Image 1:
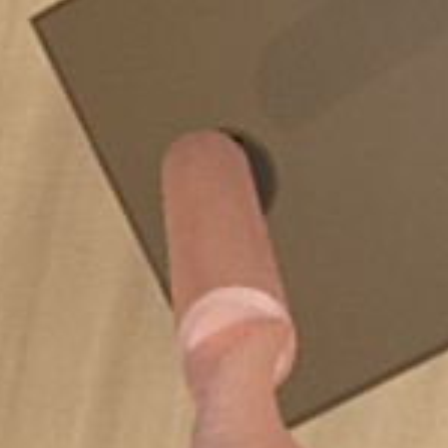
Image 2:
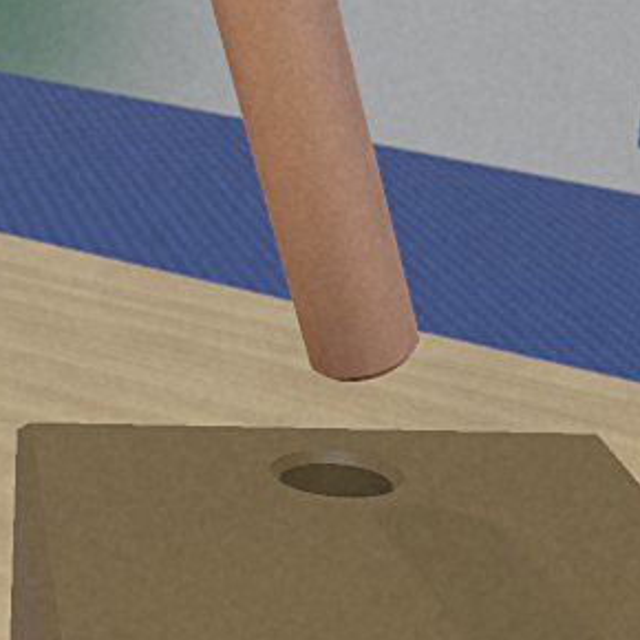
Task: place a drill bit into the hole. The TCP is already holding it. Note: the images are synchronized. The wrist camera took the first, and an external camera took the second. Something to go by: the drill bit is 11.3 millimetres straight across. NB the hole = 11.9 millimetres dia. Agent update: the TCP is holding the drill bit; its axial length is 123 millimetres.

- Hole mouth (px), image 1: [226, 180]
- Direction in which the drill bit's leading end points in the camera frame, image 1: [0.01, -0.09, 1.00]
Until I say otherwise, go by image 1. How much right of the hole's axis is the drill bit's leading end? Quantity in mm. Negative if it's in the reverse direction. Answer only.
0
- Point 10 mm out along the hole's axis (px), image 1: [210, 185]
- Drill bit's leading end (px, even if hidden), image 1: [204, 171]
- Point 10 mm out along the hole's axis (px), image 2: [345, 380]
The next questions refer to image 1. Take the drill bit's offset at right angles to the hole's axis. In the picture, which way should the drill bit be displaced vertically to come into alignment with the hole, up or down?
Down
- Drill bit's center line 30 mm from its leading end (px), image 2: [295, 82]
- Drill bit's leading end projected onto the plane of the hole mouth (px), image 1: [226, 165]
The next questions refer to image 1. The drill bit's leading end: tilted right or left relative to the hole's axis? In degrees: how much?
Left, 16°
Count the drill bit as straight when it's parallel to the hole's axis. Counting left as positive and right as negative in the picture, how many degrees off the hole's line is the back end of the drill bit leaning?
-16°
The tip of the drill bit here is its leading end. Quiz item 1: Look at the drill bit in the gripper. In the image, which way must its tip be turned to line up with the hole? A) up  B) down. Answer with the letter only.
B
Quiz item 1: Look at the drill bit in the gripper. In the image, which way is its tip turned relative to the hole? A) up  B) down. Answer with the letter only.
A
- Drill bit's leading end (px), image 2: [366, 358]
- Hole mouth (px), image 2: [337, 473]
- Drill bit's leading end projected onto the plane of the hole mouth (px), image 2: [355, 476]
